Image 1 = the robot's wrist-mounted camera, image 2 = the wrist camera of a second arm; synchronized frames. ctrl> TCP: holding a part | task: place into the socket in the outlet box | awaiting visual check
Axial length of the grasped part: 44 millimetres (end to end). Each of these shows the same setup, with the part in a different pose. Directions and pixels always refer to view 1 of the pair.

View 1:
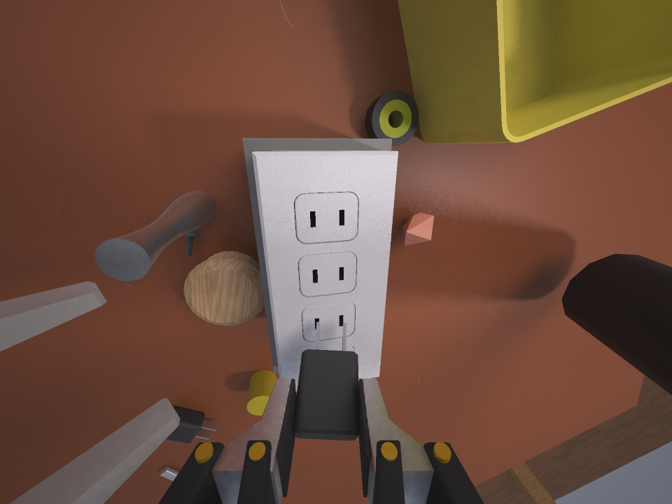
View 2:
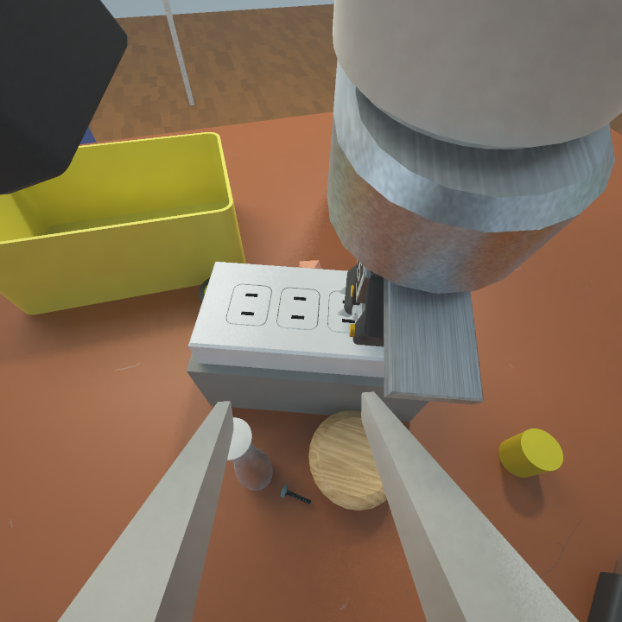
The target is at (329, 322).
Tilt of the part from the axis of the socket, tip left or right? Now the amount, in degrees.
right, 17°
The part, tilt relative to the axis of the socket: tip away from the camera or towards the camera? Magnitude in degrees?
towards, 21°
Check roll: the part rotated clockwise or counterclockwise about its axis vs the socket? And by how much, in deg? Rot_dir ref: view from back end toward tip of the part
0°
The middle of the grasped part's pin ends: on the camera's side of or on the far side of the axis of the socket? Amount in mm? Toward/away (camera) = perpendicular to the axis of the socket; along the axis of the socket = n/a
camera's side, 3.4 mm
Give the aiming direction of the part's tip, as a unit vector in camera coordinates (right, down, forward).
[0.03, -0.72, 0.70]

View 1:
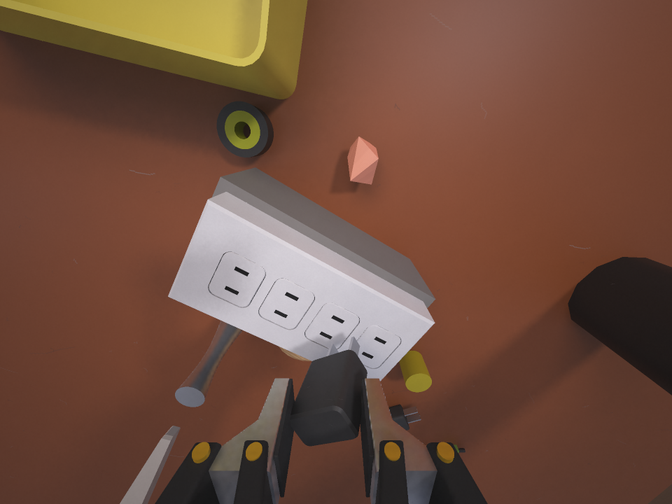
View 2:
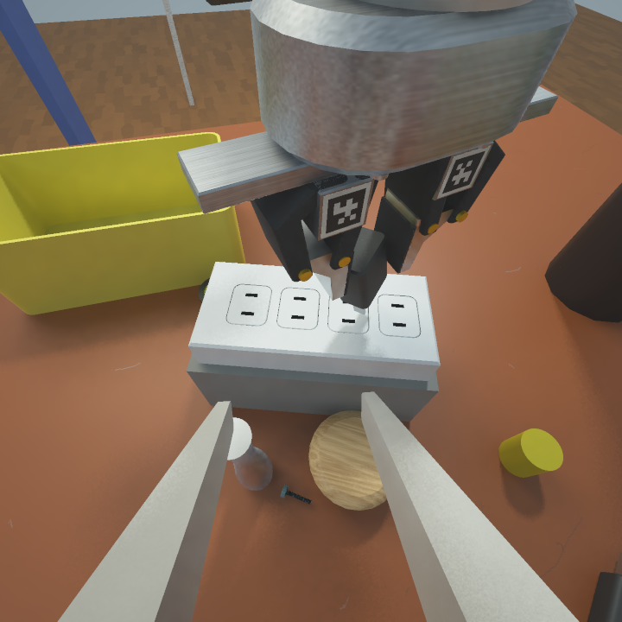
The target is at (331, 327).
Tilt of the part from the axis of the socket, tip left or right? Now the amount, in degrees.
right, 13°
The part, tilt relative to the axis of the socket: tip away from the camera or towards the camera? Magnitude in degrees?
away, 3°
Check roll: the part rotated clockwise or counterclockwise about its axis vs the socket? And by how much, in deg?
clockwise, 28°
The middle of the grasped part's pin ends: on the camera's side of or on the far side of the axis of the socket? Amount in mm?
far side, 3.8 mm
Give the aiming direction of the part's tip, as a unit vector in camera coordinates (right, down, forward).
[0.23, -0.33, 0.92]

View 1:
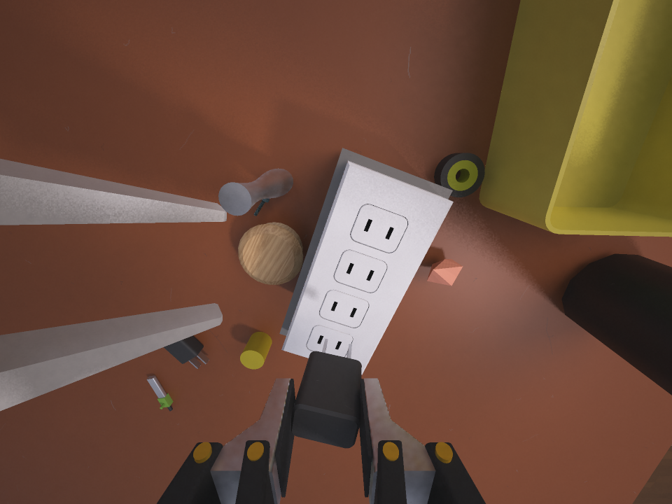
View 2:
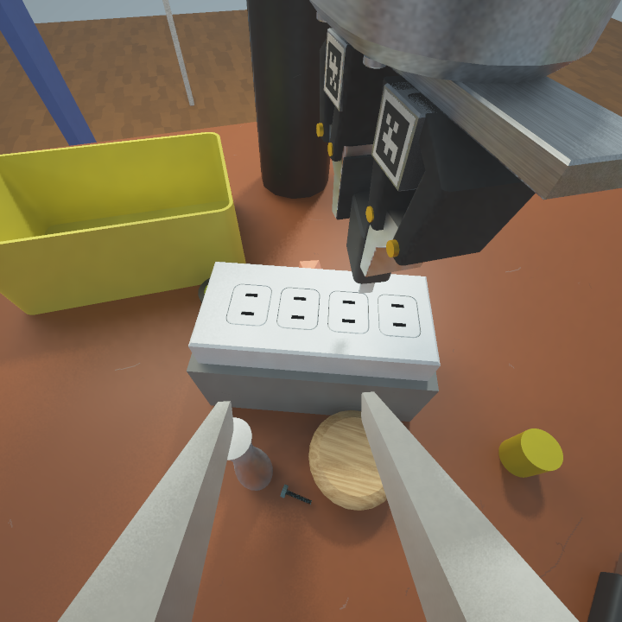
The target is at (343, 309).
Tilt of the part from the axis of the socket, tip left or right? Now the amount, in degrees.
right, 4°
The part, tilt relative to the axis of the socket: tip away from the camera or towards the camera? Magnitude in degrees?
away, 3°
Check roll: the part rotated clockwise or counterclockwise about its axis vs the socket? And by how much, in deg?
counterclockwise, 10°
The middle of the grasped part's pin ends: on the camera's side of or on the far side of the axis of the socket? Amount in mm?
far side, 2.9 mm
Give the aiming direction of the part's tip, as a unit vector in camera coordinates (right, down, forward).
[0.11, -0.30, 0.95]

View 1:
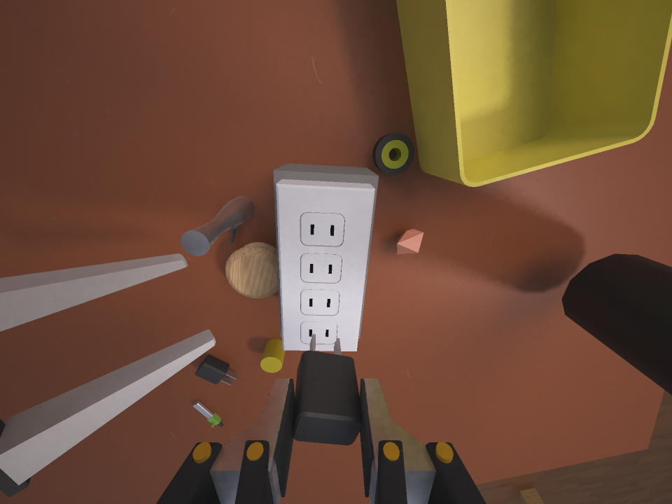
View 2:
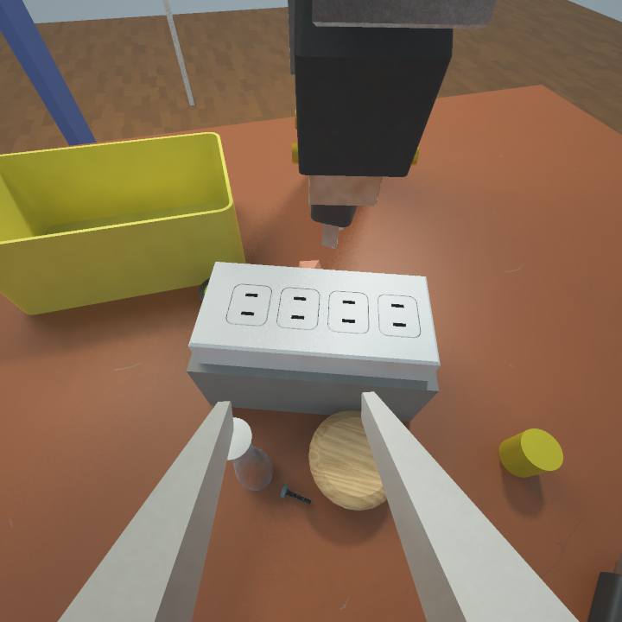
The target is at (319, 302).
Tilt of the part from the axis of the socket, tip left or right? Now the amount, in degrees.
left, 2°
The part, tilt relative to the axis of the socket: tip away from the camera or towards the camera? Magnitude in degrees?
towards, 1°
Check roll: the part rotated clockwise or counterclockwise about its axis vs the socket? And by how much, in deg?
clockwise, 13°
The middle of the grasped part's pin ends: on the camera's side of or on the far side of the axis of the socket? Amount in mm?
camera's side, 12.8 mm
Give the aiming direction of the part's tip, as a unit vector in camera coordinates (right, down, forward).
[-0.07, -0.41, 0.91]

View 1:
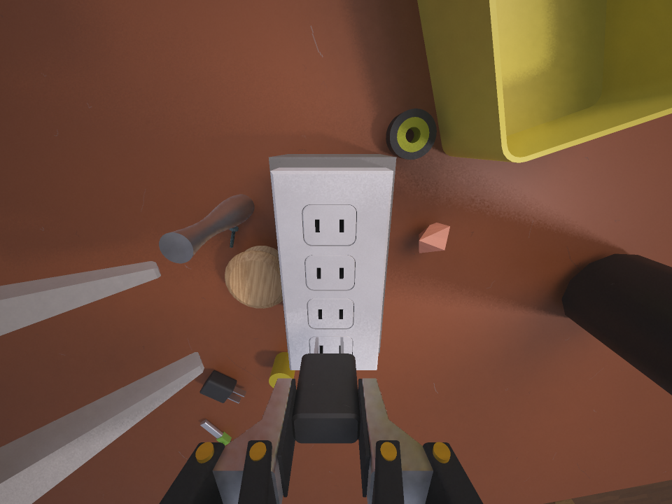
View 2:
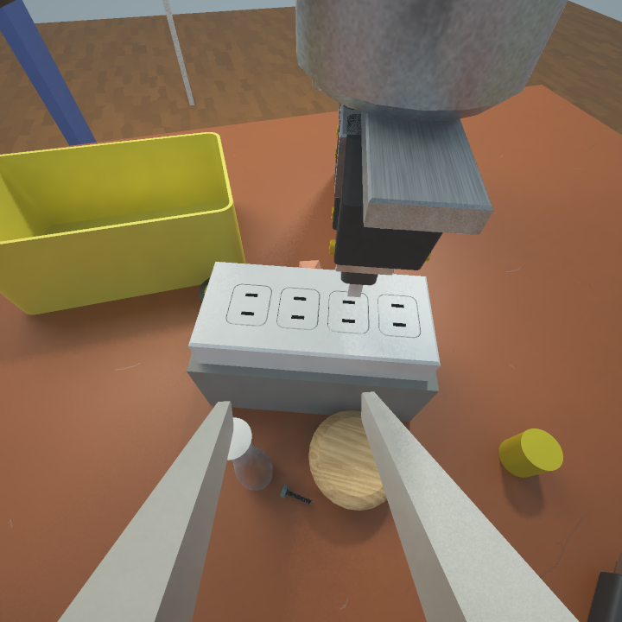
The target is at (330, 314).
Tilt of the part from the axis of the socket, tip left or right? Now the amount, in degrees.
0°
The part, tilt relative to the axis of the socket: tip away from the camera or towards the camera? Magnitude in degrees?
0°
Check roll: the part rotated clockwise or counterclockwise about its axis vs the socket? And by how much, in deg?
0°
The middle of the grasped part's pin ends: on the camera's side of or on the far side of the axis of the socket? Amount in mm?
0.0 mm
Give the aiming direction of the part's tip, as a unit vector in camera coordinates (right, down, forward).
[0.00, -0.38, 0.92]
